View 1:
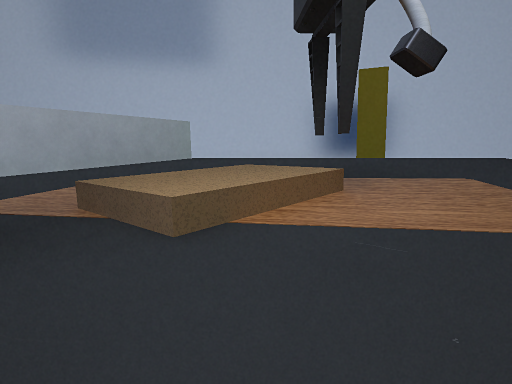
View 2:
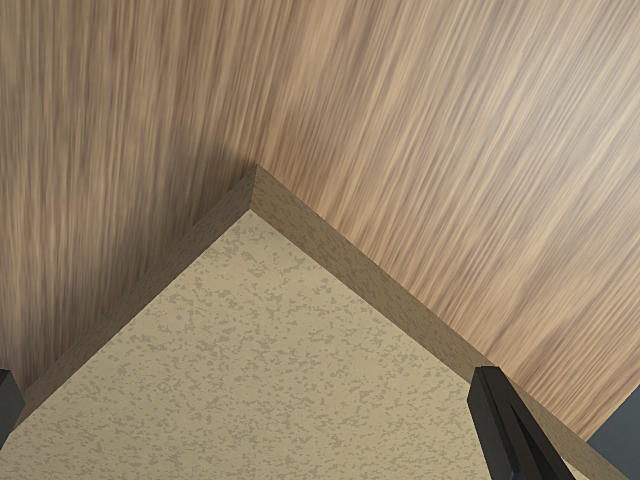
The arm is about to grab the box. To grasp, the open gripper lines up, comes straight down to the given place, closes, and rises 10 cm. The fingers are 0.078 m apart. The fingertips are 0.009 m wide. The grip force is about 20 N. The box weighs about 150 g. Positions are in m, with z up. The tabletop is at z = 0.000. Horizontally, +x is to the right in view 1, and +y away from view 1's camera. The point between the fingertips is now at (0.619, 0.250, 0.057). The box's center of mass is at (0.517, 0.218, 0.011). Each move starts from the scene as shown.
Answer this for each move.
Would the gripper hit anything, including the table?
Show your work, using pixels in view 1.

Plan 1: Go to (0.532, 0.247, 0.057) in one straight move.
Path of the gripper's tip: (330, 134) to (242, 136)
Height above the table: 0.057 m to 0.057 m
Nothing is in the way.
Answer: No

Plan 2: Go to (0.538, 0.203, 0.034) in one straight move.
Path of the gripper's tip: (330, 134) to (247, 161)
Height above the table: 0.057 m to 0.034 m
Nothing is in the way.
Answer: No
